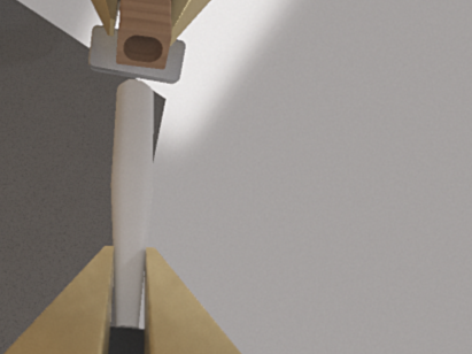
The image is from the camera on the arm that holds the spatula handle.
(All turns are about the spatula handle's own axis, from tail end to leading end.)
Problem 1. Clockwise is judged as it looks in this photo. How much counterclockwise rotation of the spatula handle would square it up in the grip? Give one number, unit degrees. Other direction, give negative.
5
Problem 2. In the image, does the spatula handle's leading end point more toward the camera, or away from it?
away
